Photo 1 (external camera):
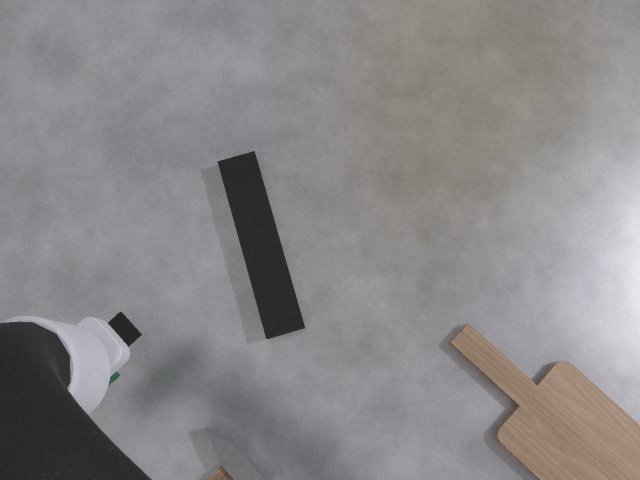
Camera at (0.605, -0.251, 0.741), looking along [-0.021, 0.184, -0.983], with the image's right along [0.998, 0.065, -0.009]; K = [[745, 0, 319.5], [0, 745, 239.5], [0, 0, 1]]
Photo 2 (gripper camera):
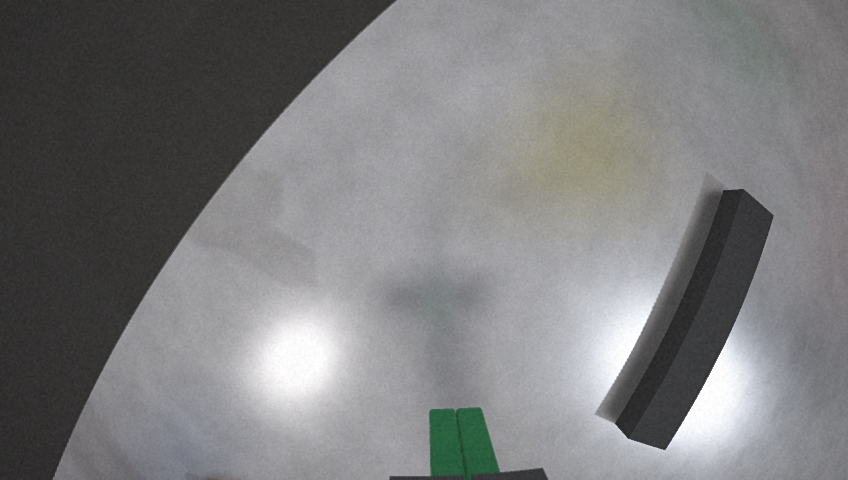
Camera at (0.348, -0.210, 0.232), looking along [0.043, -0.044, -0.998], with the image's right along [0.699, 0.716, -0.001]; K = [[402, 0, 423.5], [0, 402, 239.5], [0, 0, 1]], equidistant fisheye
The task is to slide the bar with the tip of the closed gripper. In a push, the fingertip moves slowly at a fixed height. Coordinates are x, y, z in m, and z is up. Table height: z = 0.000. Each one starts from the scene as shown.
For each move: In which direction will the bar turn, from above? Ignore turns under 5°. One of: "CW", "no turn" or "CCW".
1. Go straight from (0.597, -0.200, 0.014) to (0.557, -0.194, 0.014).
CW
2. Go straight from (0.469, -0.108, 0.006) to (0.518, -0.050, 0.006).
CW
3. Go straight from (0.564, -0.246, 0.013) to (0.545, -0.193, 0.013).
no turn
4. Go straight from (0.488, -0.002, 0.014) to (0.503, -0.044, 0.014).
no turn
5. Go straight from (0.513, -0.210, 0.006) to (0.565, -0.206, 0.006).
CCW
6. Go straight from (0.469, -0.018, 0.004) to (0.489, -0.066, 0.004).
no turn
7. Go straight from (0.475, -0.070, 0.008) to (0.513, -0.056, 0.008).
CW
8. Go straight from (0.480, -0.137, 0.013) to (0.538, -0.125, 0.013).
CCW
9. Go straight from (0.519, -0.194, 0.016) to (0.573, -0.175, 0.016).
CCW
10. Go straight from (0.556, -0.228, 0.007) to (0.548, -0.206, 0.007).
no turn
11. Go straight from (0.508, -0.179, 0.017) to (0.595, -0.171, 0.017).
CCW
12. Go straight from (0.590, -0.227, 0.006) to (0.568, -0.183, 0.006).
no turn
